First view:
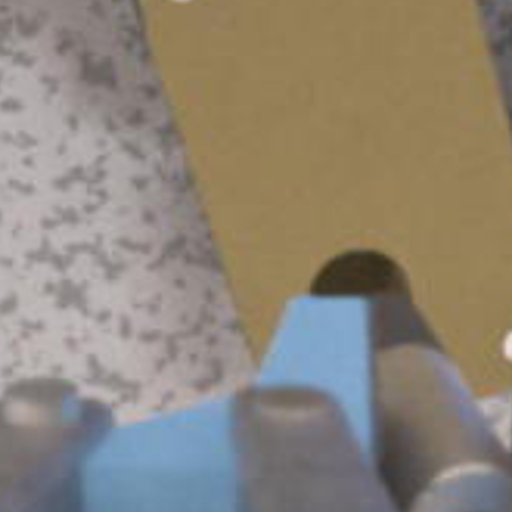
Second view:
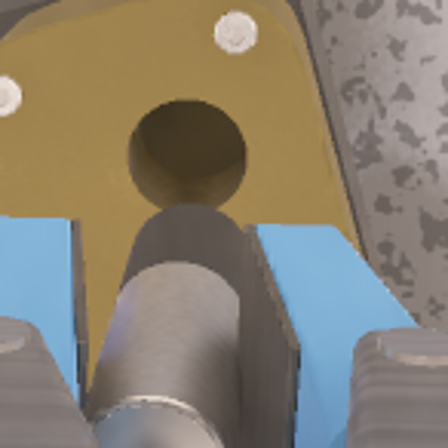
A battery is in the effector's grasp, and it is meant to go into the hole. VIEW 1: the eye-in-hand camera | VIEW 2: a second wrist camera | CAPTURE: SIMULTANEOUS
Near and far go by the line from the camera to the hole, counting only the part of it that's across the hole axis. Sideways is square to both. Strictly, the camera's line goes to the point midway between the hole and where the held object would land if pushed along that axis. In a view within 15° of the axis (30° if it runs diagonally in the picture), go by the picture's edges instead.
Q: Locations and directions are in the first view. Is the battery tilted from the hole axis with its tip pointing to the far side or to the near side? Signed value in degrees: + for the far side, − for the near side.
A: 0
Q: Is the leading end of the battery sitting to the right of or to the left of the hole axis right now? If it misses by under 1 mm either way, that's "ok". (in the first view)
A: ok
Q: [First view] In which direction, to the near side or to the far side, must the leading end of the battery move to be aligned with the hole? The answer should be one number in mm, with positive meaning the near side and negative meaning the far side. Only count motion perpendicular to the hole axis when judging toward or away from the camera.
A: -3
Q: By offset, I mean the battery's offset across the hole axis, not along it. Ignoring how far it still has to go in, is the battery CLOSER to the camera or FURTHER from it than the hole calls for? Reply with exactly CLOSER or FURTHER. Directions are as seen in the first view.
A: CLOSER
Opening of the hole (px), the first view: [360, 300]
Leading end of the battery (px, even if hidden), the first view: [377, 342]
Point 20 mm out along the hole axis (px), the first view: [389, 357]
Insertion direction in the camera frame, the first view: [-0.12, -0.27, 0.96]
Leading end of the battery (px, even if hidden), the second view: [191, 260]
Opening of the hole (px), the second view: [187, 157]
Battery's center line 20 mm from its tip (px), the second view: [175, 341]
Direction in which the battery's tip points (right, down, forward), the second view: [0.16, -0.27, 0.95]
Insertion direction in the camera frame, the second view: [0.16, -0.27, 0.95]
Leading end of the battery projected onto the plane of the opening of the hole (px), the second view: [205, 186]
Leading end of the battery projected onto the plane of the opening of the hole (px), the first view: [343, 276]
